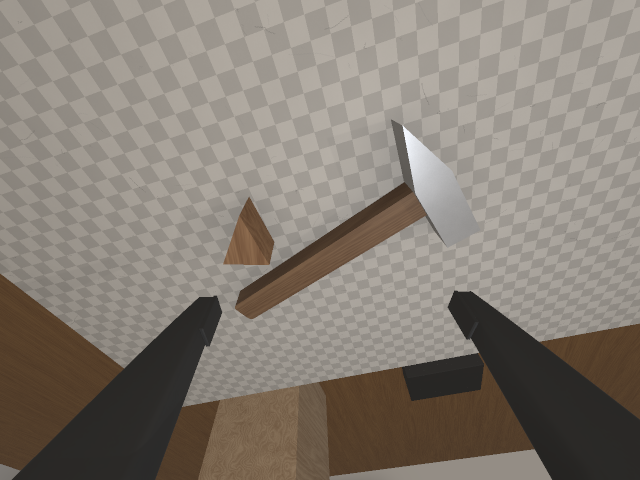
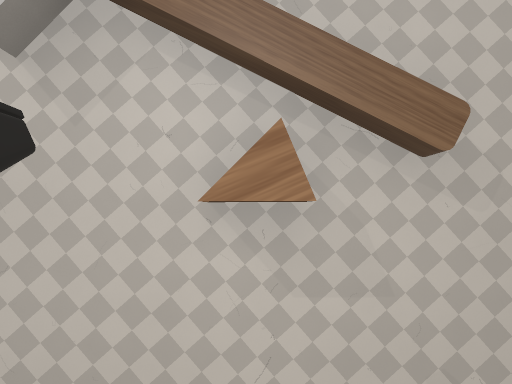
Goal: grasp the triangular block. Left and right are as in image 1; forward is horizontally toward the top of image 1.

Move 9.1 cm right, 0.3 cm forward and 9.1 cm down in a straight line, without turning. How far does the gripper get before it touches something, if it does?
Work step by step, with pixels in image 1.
Path of the gripper's tip: (336, 301) to (446, 205)
Height above the table: 14.6 cm to 5.5 cm
Nothing is in the way.
Answer: All the way
